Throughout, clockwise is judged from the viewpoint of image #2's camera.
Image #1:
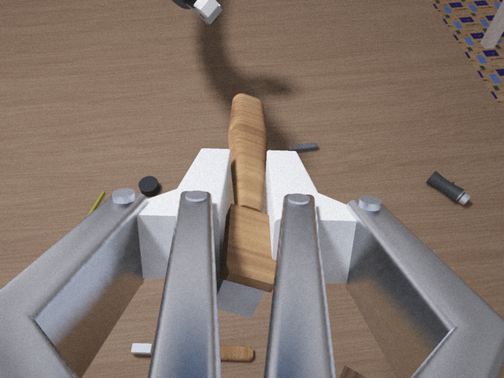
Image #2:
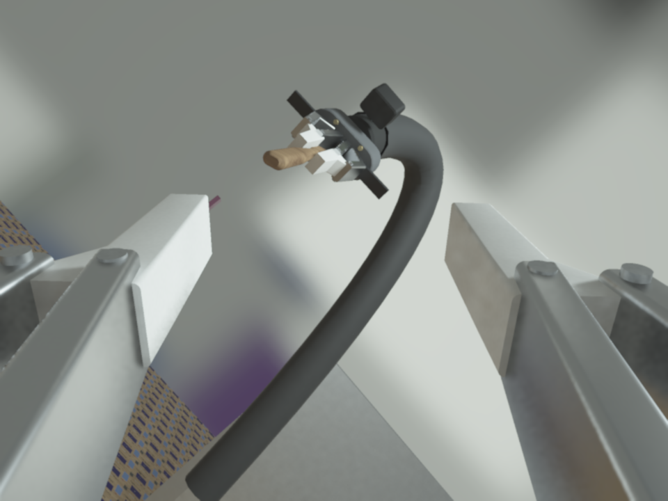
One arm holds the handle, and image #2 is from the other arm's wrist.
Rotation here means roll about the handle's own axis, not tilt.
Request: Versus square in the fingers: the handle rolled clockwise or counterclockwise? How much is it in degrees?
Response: counterclockwise, 19°
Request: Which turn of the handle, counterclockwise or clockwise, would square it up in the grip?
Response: clockwise
